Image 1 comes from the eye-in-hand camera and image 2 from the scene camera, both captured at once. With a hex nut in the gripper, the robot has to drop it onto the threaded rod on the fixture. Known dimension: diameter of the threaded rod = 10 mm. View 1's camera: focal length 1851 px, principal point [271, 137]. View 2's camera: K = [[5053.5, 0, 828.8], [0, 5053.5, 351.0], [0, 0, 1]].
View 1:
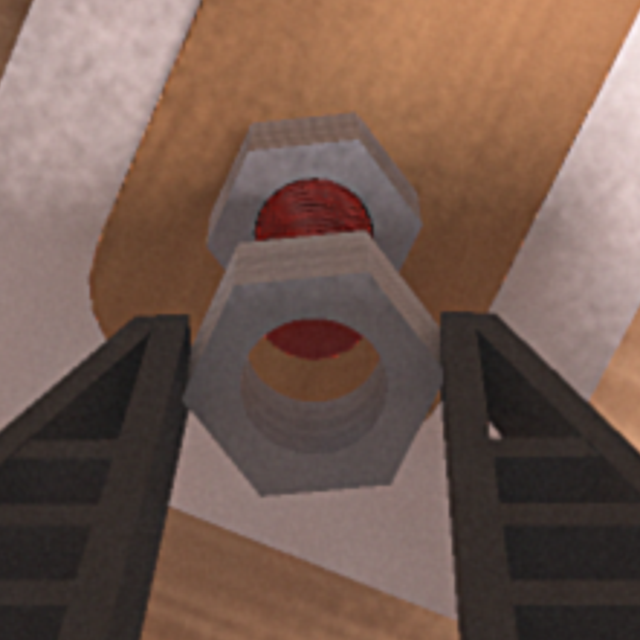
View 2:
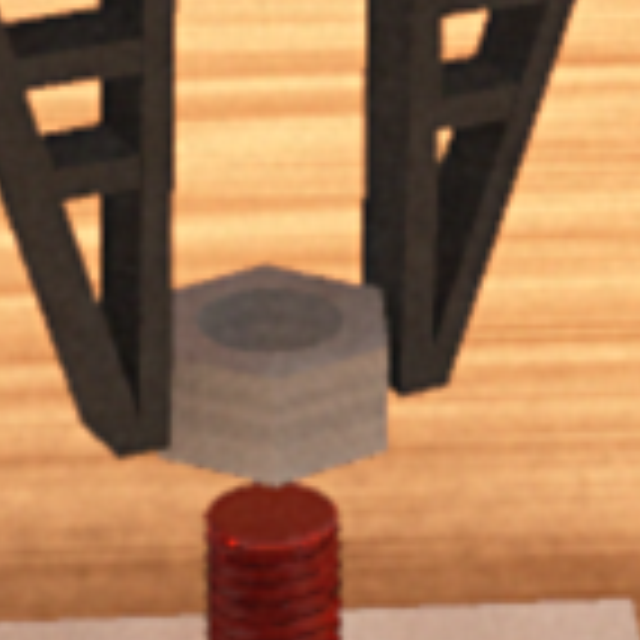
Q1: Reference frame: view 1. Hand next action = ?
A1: It's lined up and straight, so push it straight on.
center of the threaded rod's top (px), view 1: [314, 304]
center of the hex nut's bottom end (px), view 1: [314, 338]
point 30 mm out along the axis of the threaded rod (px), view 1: [314, 490]
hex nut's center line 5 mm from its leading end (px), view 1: [313, 366]
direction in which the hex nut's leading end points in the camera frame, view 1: [0.02, -0.29, 0.96]
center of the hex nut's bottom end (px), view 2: [271, 427]
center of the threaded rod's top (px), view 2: [272, 510]
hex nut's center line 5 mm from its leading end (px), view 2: [270, 364]
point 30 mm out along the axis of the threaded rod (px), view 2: [265, 127]
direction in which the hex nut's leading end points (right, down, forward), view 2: [-0.04, 0.89, 0.45]
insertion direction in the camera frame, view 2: [-0.03, 0.90, 0.44]
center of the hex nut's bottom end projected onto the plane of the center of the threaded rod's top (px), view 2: [272, 511]
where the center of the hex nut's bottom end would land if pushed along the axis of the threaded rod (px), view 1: [314, 303]
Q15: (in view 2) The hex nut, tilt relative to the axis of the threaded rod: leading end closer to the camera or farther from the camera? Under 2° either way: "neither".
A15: neither
